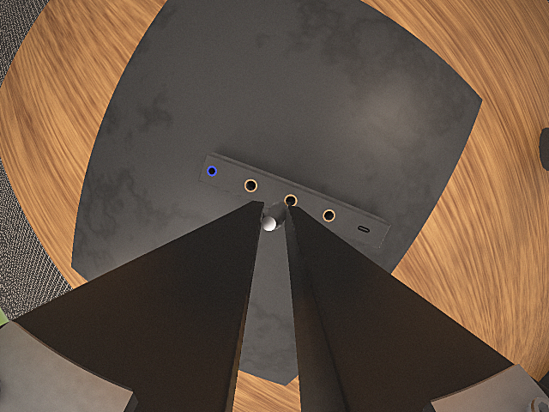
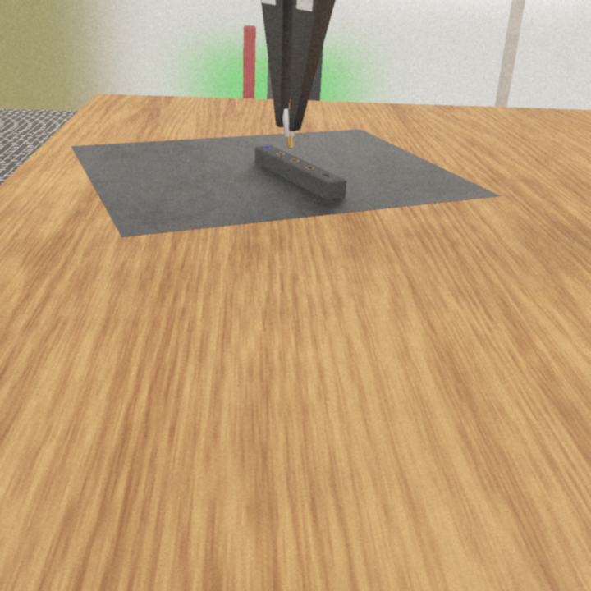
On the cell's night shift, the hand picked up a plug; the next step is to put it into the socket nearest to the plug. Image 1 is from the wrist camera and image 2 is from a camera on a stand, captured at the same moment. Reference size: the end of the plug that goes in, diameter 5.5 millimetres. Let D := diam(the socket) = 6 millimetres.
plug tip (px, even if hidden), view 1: x=283, y=206
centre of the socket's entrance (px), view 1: x=290, y=200
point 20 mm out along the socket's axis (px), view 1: x=291, y=208
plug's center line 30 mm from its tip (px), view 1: x=271, y=220
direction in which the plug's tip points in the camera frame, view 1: [0.21, -0.20, 0.96]
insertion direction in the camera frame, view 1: [0.04, -0.23, 0.97]
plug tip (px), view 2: x=290, y=148
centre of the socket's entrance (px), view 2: x=294, y=160
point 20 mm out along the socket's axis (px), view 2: x=295, y=138
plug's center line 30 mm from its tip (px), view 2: x=287, y=114
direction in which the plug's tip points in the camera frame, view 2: [0.08, 0.94, 0.33]
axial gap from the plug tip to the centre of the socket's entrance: 11 mm
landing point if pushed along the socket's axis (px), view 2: x=290, y=159
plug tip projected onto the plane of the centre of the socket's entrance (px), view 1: x=283, y=202

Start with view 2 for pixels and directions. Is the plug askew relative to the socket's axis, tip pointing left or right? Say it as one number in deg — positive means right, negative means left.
7

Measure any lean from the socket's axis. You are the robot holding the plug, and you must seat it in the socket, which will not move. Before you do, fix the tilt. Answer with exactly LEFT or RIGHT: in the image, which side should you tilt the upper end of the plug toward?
RIGHT

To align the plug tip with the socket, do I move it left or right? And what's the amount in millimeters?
right, 4 mm

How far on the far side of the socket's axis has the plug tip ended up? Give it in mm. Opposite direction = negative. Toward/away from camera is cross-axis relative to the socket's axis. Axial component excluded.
2

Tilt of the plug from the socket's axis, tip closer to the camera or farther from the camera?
closer

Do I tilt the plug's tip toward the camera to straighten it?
No.

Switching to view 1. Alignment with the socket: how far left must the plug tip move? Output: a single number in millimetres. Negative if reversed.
-4

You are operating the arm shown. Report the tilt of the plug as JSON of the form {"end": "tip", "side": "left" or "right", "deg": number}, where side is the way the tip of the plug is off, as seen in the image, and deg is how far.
{"end": "tip", "side": "right", "deg": 10}
